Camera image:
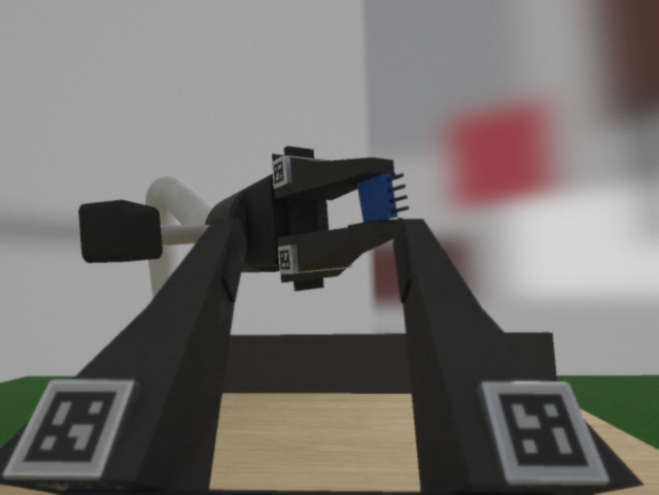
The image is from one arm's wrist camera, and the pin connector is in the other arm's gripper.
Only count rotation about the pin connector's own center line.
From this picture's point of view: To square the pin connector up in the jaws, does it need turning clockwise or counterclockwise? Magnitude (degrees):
clockwise, 6°

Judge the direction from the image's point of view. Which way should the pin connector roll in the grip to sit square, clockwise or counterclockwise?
clockwise
